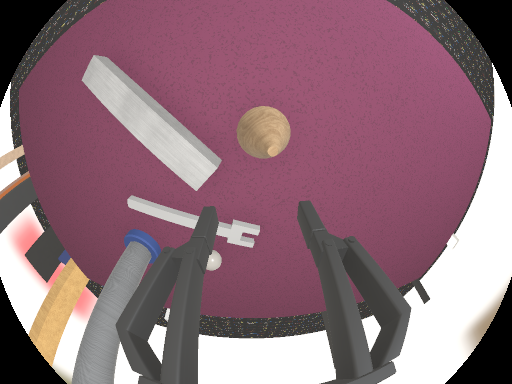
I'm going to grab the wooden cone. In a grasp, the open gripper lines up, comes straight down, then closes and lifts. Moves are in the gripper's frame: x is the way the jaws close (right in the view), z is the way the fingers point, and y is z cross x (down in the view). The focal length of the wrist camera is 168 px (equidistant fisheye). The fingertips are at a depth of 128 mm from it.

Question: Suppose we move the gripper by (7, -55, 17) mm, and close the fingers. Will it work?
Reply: No.

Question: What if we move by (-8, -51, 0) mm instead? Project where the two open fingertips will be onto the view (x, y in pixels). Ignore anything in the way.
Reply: (193, 153) and (289, 146)

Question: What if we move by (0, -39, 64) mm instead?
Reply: (222, 146) and (284, 142)

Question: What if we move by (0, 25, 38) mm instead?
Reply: (227, 212) and (287, 209)

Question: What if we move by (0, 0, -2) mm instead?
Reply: (216, 216) and (298, 211)
